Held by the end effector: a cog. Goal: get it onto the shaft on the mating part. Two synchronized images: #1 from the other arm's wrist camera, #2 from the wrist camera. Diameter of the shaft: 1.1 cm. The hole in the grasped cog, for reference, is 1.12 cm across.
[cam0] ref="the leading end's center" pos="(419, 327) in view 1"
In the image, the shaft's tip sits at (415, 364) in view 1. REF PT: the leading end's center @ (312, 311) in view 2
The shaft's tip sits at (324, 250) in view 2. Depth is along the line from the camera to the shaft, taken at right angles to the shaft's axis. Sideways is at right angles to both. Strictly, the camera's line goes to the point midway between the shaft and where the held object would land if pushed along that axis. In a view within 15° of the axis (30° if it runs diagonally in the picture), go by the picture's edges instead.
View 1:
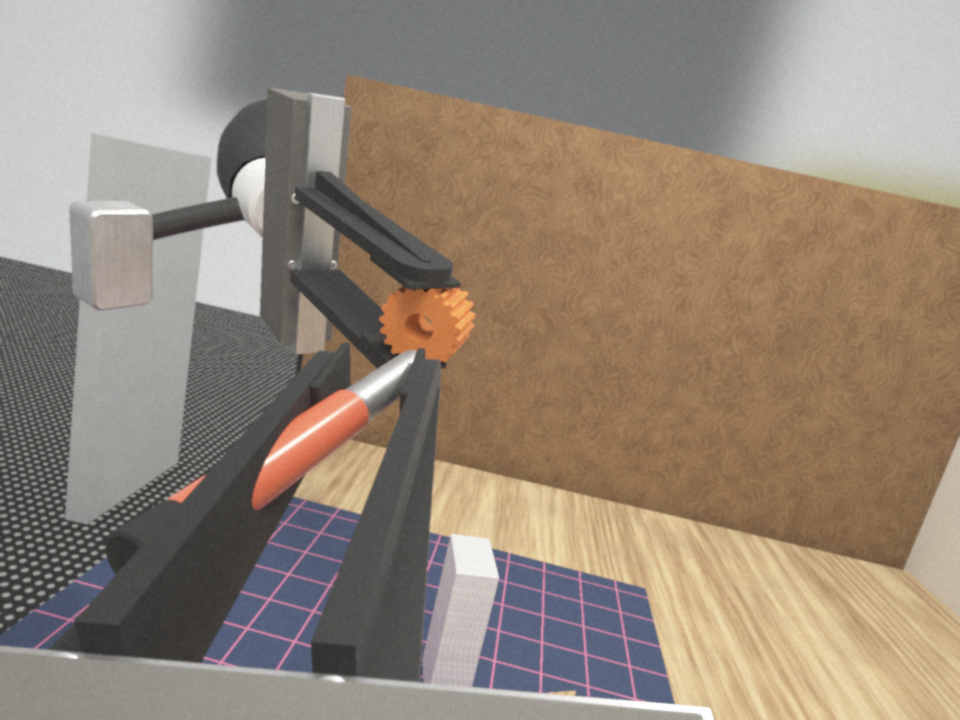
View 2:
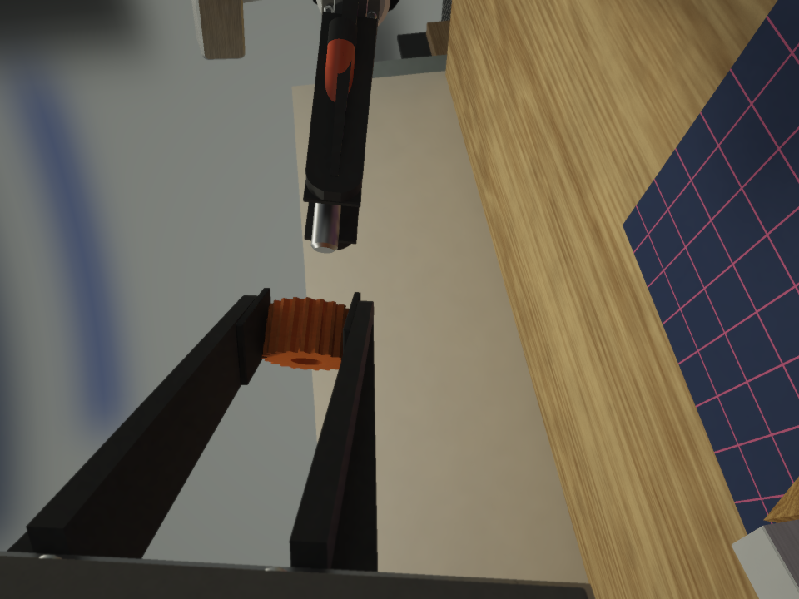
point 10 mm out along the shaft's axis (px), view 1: (429, 354)
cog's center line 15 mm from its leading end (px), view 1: (432, 315)
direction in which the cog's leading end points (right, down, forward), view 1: [-0.27, 0.36, -0.89]
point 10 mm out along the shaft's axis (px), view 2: (322, 273)
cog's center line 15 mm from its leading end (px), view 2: (308, 350)
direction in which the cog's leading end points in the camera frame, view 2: [0.05, -0.94, 0.33]
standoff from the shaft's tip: 28.1 mm
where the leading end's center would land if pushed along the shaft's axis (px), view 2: (318, 239)
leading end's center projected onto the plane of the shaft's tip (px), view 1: (379, 351)

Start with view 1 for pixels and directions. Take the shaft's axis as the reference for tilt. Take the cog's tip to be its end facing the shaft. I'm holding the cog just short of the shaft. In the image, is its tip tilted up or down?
Down

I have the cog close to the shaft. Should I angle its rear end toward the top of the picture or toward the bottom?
Bottom

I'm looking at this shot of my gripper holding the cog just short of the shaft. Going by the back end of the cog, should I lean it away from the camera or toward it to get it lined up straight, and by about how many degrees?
Toward the camera, 5°

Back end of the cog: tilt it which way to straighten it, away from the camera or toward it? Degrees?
Toward the camera, 5°

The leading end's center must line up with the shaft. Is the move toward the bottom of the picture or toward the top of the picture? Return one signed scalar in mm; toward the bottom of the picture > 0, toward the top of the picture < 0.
10.0

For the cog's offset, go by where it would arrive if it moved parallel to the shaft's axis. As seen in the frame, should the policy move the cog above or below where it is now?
Below

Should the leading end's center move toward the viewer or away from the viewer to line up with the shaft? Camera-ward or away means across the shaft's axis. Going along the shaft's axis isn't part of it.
toward

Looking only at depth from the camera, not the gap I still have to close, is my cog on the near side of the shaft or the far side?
It's on the far side.
